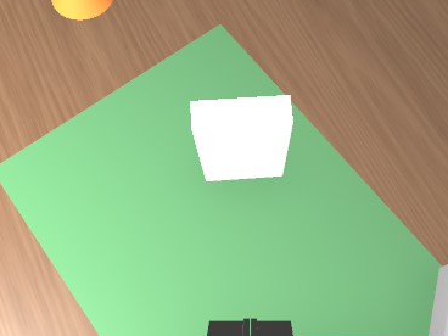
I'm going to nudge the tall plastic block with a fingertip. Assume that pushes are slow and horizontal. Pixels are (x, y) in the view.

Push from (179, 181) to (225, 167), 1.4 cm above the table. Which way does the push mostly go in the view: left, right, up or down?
right

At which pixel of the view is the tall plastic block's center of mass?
(242, 143)

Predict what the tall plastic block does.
It slides along with almost no turn.
